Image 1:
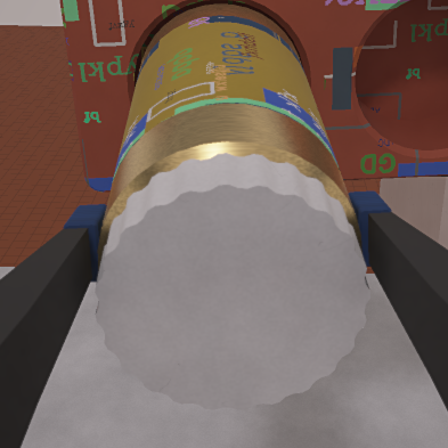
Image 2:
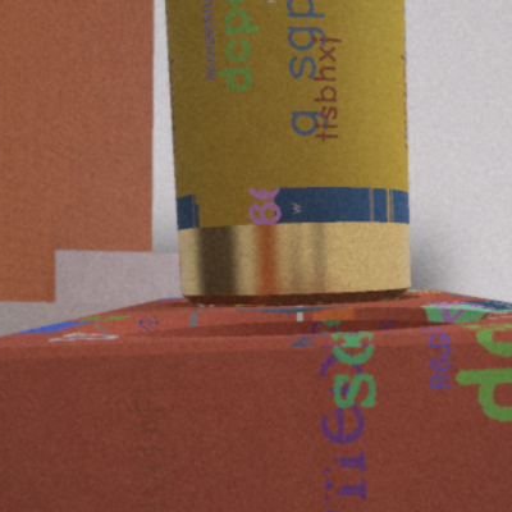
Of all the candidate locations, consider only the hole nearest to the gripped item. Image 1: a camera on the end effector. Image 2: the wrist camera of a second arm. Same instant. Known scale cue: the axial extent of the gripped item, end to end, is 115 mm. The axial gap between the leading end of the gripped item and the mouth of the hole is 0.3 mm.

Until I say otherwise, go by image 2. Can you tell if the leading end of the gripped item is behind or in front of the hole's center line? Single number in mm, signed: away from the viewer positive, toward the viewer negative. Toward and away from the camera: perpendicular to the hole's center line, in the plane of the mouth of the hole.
-0.5
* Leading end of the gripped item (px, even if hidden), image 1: (221, 82)
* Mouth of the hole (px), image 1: (220, 85)
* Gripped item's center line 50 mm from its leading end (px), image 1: (225, 150)
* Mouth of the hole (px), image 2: (291, 300)
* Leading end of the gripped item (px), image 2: (297, 298)
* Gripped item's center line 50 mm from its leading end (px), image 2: (288, 65)
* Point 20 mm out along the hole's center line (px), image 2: (288, 208)
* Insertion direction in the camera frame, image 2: [0.03, 0.99, 0.12]
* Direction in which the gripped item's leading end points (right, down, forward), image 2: [0.03, 0.99, 0.13]
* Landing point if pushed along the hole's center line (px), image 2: (297, 299)
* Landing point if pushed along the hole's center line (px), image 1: (221, 82)

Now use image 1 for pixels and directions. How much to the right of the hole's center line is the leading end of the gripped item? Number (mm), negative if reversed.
0.5
